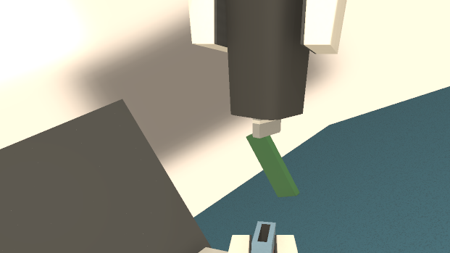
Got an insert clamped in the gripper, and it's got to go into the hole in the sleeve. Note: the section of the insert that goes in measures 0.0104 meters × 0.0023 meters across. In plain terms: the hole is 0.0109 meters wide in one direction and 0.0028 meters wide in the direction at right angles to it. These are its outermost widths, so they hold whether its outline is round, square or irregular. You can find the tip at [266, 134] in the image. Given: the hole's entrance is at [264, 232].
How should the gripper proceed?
Twist the insert 28° anticlockwise, as seen from its rear end. Then push it straight in.
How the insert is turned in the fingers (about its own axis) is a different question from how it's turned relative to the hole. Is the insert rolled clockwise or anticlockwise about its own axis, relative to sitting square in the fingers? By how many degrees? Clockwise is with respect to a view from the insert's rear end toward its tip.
Clockwise, 19°
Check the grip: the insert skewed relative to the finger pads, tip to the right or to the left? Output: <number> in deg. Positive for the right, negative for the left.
-1
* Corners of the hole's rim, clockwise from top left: [261, 223], [270, 224], [266, 242], [257, 241]
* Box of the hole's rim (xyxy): [257, 223, 270, 242]
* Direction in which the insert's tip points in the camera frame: [-0.03, 0.94, 0.34]
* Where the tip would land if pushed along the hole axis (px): [264, 232]
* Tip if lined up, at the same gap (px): [267, 134]
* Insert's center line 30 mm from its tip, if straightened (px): [270, 13]
